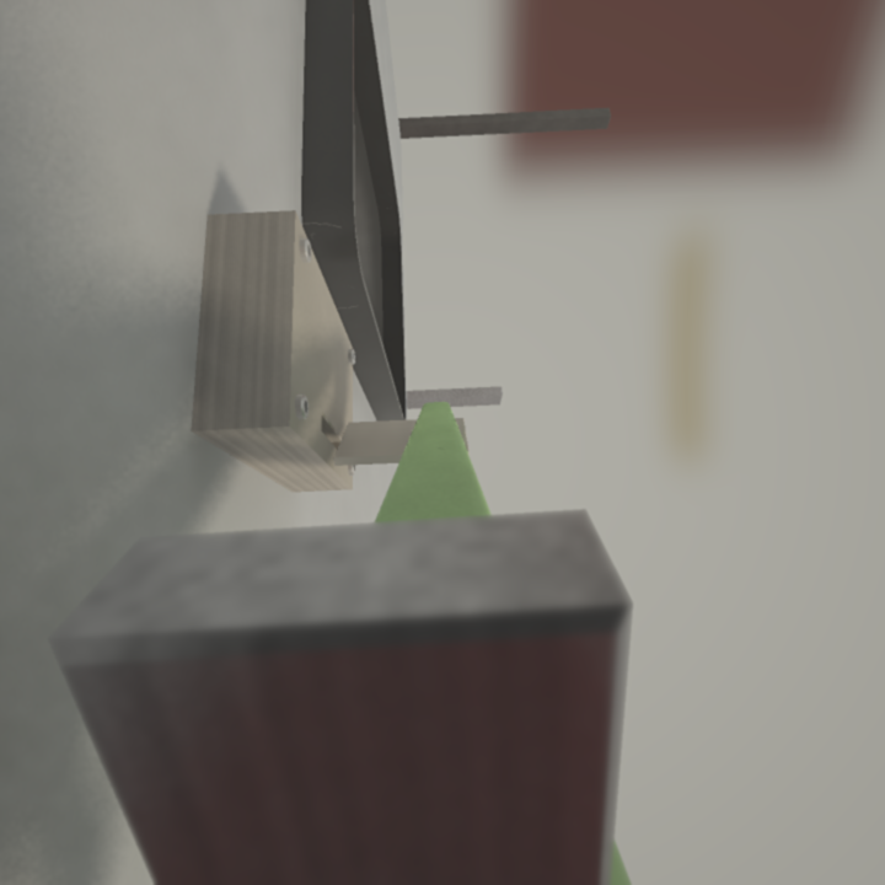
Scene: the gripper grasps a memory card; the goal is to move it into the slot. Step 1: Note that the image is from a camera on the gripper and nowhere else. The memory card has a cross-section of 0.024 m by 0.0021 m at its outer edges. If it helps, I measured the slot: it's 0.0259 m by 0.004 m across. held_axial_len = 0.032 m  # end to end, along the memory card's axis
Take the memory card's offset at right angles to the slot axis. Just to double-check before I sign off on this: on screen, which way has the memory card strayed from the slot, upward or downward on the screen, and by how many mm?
Downward, 1.7 mm
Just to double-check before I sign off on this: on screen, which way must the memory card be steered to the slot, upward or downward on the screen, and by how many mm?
Upward, 1.7 mm
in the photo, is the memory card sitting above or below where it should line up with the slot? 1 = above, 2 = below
2
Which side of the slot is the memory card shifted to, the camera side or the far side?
The far side, 3.6 mm.
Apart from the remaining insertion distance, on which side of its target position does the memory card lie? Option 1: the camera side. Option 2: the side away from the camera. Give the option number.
2
